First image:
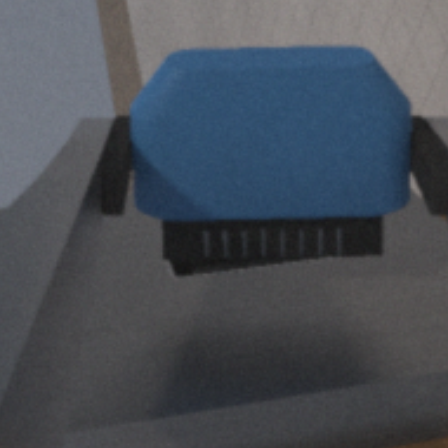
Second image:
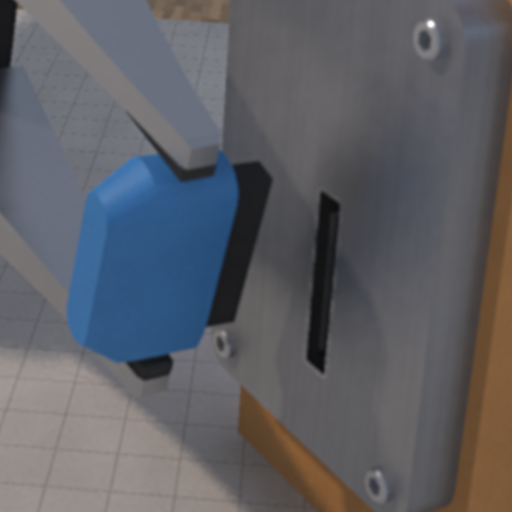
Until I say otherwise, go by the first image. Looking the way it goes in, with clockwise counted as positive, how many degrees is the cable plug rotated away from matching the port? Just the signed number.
+14.2
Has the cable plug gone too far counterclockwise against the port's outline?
No
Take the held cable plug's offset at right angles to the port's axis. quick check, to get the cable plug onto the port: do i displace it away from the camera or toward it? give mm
away from the camera, 11 mm
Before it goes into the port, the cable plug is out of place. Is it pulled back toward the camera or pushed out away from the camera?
Pulled back
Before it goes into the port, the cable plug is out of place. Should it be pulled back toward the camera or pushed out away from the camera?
Pushed out
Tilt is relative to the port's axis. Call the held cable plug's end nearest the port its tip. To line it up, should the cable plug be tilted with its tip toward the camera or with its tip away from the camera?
Tilt it 2.7° with its tip toward the camera.
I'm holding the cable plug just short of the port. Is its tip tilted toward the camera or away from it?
Away from the camera.
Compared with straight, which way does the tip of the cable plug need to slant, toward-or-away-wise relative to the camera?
Toward the camera
